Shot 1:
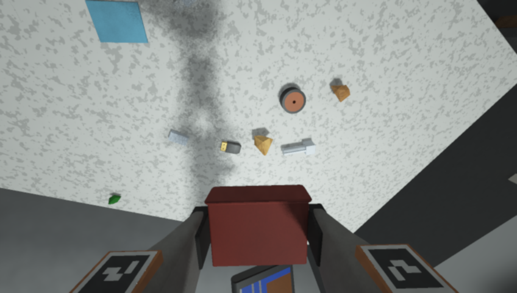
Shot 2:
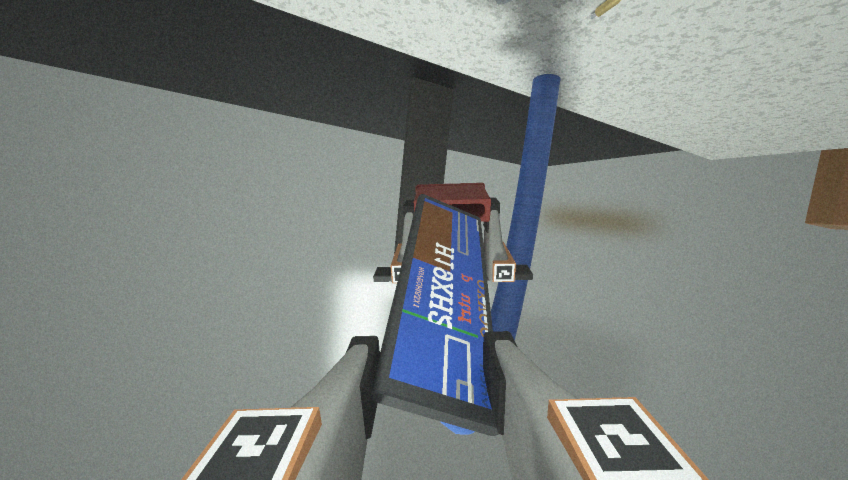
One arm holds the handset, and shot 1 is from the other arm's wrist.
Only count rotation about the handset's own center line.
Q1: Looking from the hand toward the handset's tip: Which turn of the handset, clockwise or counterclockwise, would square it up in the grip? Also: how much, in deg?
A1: 25 degrees counterclockwise
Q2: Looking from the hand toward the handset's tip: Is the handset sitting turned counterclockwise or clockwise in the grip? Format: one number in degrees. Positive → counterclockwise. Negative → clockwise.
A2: -25
